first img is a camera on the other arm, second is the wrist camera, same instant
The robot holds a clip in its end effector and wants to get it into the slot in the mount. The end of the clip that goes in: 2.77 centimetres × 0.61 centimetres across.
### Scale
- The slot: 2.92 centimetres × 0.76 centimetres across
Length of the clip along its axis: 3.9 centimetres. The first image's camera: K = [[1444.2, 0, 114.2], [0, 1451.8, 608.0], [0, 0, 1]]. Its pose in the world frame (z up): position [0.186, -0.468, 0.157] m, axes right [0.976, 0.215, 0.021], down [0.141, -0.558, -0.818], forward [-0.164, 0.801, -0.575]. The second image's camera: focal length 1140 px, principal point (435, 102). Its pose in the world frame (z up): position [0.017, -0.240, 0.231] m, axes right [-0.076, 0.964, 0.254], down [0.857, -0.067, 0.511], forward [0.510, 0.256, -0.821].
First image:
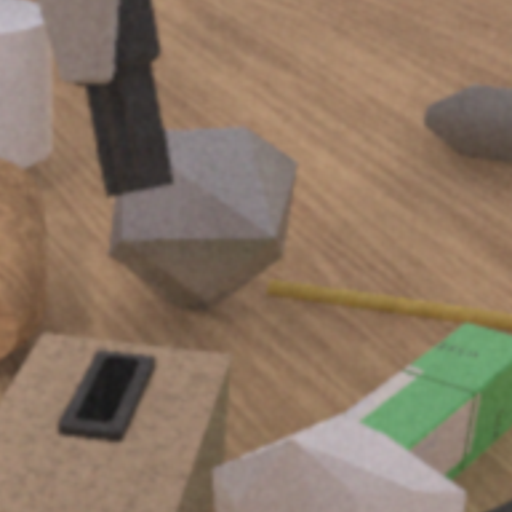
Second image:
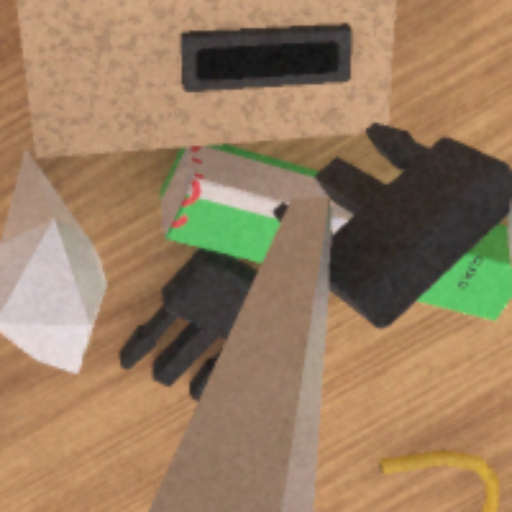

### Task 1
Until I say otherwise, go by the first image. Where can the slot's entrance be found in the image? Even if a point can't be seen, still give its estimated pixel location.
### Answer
(108, 388)
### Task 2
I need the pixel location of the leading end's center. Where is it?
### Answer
(139, 191)
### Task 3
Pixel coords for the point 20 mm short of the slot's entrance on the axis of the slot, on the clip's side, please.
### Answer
(110, 293)
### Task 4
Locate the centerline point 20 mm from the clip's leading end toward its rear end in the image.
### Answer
(117, 80)
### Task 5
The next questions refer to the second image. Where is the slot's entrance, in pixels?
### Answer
(268, 61)
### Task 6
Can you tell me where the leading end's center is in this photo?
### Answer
(332, 177)
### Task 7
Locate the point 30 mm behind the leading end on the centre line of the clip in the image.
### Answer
(415, 227)
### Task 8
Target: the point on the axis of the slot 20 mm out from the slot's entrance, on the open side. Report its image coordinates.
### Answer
(282, 111)
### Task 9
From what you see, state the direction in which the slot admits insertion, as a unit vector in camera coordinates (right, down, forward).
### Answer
[-0.25, -0.51, 0.82]
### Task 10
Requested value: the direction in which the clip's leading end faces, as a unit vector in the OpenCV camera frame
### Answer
[-0.51, -0.21, 0.83]
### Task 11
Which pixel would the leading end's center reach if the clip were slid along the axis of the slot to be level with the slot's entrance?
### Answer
(299, 74)
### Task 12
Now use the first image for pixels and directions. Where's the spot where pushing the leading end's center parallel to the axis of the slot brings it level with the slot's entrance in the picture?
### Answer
(133, 376)
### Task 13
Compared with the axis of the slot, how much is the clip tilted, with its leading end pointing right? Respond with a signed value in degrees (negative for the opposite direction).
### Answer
13
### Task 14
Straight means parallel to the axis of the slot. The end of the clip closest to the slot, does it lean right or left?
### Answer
It leans right.
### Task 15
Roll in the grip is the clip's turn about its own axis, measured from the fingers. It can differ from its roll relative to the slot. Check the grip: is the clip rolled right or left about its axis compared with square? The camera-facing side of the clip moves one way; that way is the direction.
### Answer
right
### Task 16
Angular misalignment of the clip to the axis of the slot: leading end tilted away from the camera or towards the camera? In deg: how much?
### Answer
towards, 19 degrees
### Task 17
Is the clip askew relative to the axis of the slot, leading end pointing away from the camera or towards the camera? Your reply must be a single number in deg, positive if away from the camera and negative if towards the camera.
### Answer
-19
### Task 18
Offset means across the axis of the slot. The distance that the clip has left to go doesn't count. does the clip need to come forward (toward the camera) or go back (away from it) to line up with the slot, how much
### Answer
forward, 5.6 mm
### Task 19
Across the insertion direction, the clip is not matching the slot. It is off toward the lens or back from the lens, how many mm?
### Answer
Back from the lens, 5.6 mm.
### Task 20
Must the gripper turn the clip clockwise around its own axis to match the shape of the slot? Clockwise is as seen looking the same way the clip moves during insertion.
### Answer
yes
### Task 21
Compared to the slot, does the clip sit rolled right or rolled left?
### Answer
right
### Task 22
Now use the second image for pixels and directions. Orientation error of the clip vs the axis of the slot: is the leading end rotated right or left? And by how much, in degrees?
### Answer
left, 19 degrees
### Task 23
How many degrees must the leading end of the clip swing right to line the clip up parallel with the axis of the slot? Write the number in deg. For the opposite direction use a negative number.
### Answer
19
